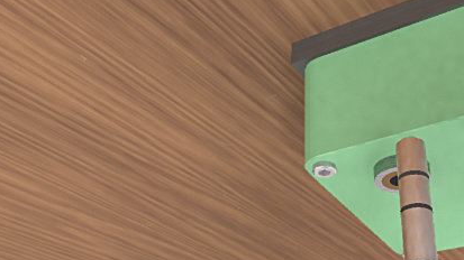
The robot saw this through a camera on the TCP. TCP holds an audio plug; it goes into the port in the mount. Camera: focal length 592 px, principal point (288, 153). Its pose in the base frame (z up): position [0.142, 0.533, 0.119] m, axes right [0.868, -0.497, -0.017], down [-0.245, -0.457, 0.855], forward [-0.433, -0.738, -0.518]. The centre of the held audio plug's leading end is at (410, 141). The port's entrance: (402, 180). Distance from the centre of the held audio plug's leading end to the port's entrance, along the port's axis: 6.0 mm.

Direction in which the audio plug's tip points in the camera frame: [0.03, -0.85, 0.53]
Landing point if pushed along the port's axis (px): (407, 119)

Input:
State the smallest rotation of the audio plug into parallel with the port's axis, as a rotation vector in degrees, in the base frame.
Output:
[1, 0, 0]

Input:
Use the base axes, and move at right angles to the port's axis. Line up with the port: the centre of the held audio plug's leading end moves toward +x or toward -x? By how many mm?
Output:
-x, 11.0 mm

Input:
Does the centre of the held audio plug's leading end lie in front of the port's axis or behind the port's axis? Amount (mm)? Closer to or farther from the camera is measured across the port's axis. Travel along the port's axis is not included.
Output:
In front, 28.4 mm

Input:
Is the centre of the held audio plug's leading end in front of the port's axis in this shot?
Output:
Yes

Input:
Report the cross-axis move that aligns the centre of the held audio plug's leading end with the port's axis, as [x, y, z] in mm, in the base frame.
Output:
[-11.0, -26.3, 0.0]

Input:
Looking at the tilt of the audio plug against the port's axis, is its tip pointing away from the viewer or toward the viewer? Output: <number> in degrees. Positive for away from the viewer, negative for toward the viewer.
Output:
+1.1

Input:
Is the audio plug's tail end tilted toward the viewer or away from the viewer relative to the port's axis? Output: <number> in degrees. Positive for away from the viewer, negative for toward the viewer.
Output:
-1.1
